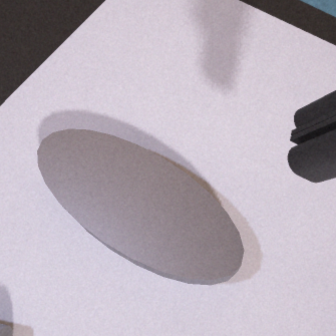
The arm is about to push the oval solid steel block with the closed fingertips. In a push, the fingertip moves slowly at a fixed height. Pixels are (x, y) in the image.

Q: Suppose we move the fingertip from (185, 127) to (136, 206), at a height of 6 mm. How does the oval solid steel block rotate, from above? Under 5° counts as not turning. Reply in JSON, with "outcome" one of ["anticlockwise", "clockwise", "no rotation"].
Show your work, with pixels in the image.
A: In the image, it goes mostly down.
The center of mass is at (136, 203).
The push's line passes through the center of mass.
Pushing down, through the center of mass, slides it with almost no turn.
Answer: {"outcome": "no rotation"}
